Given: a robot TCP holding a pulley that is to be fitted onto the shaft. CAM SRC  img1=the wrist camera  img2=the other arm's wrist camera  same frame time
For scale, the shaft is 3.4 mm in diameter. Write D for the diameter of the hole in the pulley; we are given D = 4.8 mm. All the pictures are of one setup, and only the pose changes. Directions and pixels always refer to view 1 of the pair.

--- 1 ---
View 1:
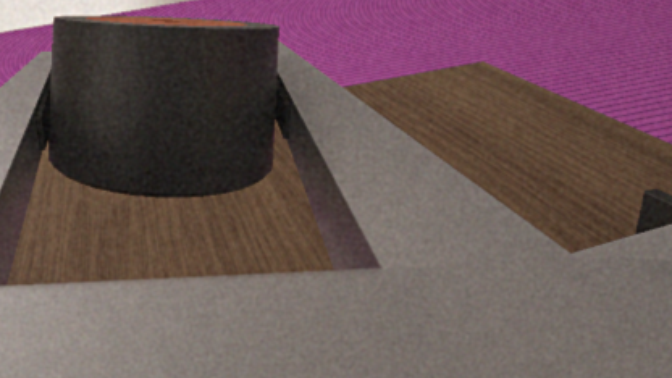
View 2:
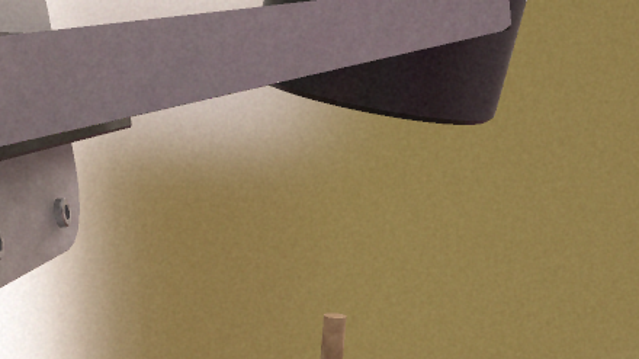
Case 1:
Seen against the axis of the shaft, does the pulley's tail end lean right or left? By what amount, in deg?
5.0 degrees right
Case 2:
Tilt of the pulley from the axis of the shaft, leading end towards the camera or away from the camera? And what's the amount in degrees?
8.7 degrees towards

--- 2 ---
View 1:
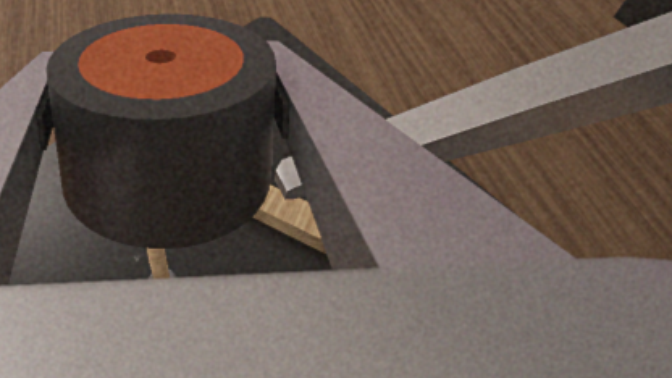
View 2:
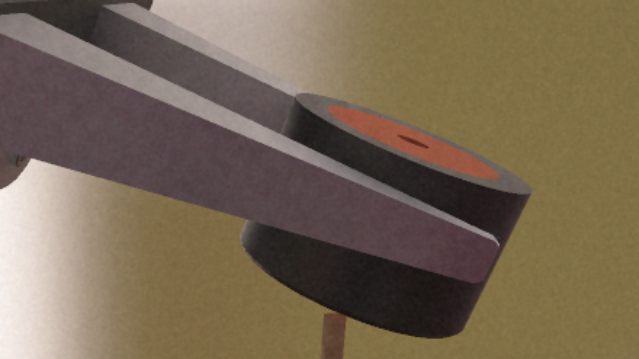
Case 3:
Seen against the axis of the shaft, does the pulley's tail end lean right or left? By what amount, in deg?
5.7 degrees right
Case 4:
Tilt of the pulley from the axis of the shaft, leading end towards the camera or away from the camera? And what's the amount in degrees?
18.4 degrees towards

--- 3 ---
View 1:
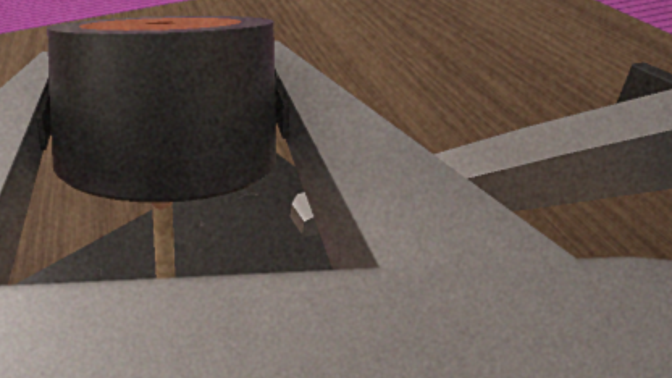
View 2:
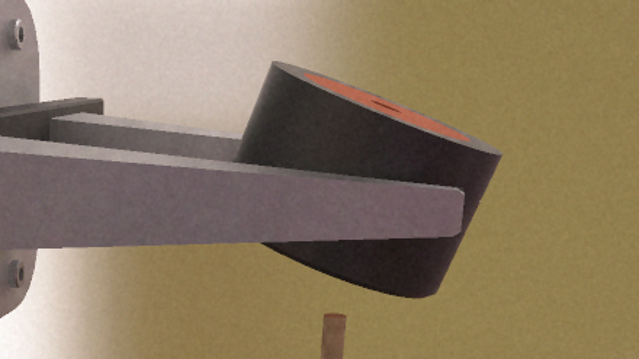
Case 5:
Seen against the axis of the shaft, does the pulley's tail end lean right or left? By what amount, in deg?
1.0 degrees right
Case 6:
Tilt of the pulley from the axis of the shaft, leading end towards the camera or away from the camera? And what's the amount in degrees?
18.9 degrees towards
